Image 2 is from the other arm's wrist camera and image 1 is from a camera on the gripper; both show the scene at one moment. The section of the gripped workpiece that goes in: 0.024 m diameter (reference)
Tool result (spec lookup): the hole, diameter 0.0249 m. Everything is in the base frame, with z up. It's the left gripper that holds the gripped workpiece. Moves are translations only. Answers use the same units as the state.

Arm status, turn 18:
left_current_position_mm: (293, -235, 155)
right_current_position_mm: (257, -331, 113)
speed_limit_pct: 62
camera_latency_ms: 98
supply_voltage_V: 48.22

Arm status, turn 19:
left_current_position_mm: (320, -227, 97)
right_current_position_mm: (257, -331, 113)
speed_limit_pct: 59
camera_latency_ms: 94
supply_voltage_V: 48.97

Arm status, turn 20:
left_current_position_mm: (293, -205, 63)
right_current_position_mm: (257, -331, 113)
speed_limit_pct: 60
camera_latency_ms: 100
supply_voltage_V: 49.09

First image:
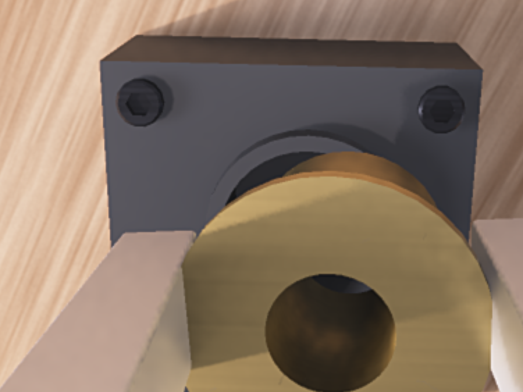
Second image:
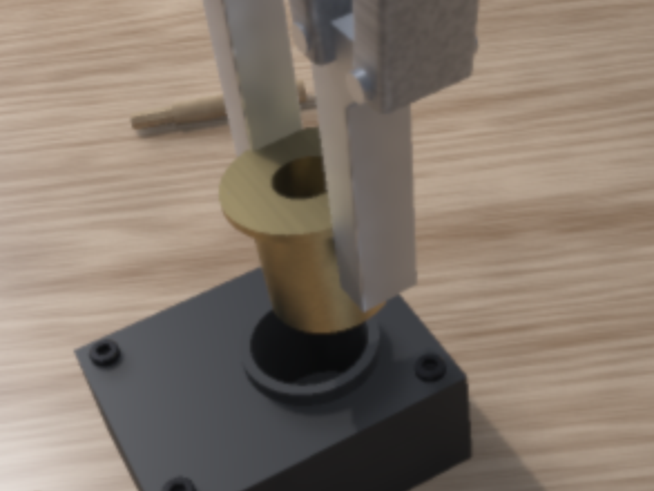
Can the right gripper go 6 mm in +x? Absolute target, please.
(263, -331, 113)
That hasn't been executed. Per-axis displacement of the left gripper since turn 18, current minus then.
(0, 30, -92)
